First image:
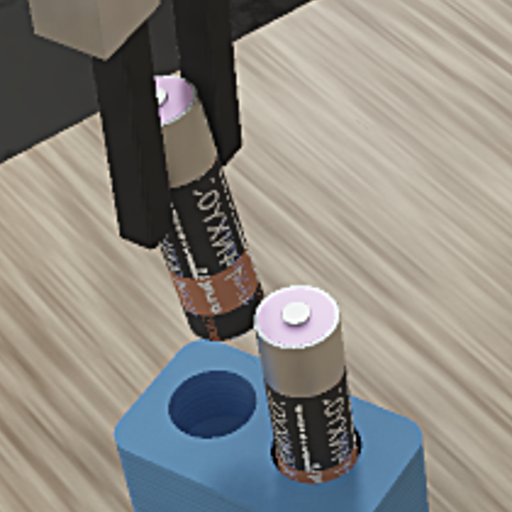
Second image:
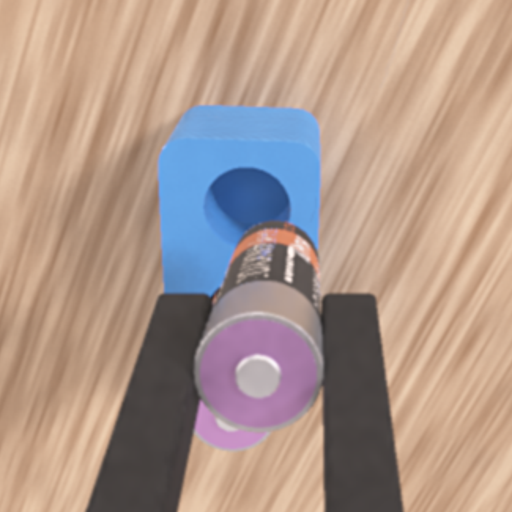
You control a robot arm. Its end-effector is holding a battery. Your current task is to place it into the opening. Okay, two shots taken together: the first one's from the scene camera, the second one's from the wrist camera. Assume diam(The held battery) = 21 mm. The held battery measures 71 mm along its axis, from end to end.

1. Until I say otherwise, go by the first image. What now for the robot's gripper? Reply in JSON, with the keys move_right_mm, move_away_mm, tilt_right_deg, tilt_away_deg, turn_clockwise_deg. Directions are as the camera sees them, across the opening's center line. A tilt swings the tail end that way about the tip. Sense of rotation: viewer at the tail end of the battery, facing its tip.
{"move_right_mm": -8.5, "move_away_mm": -4.6, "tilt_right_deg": 7, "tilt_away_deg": -6, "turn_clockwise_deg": 0}
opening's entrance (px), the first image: (212, 403)
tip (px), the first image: (228, 314)
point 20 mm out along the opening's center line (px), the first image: (202, 354)
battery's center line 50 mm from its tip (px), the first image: (176, 166)
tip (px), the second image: (276, 262)
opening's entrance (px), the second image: (247, 208)
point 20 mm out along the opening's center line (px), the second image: (241, 236)
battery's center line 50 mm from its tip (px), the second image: (265, 332)
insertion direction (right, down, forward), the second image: [0.00, -0.41, 0.91]
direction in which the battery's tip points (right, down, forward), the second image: [-0.01, -0.27, 0.96]
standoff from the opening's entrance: 28.3 mm
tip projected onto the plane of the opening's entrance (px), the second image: (280, 220)
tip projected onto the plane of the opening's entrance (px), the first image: (241, 385)
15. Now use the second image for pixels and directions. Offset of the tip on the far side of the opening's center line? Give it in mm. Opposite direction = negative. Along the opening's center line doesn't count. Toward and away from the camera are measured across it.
1.9
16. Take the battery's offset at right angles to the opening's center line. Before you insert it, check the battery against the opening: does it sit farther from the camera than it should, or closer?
Farther
